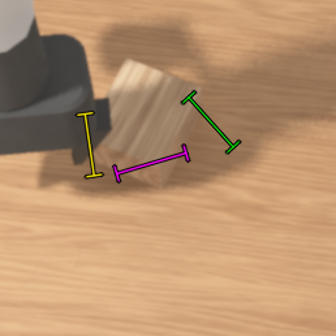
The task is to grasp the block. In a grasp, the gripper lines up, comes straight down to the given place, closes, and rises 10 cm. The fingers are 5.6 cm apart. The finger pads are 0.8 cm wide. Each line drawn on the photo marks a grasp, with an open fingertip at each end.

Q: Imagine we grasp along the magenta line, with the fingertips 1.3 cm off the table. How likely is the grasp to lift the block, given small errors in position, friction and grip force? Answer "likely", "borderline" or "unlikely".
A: unlikely
